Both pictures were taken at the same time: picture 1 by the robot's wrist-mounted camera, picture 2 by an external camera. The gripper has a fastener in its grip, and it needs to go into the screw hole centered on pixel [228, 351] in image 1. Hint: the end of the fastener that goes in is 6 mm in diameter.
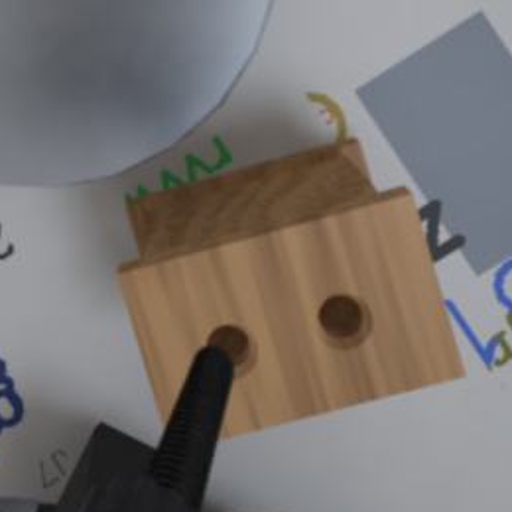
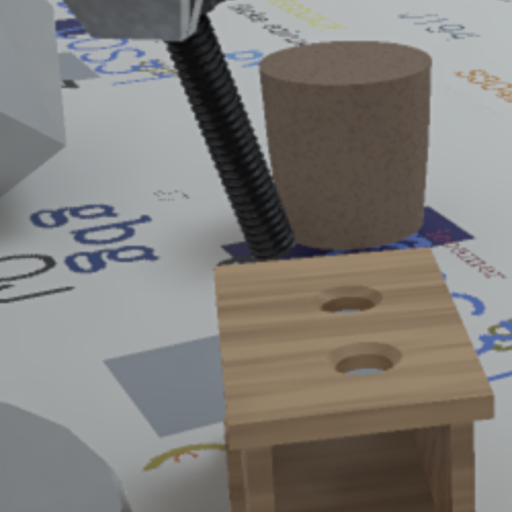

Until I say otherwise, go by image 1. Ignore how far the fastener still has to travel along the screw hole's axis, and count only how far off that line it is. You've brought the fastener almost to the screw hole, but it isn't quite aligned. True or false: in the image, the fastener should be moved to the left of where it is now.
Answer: False
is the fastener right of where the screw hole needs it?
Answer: no
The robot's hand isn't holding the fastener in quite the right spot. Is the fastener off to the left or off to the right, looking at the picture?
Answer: It's off to the left.
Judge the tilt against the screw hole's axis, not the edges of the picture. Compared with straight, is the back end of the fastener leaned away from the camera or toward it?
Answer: Toward the camera
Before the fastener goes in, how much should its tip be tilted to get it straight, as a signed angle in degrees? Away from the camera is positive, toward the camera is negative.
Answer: -14.8°
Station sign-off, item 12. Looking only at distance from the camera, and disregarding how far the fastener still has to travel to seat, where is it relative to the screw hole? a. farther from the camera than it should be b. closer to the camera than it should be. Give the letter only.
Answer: b
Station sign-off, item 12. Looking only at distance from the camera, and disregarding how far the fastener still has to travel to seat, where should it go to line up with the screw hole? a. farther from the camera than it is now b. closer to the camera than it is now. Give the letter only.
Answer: a
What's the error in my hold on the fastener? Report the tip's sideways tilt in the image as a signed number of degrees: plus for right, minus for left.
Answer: 12.4°
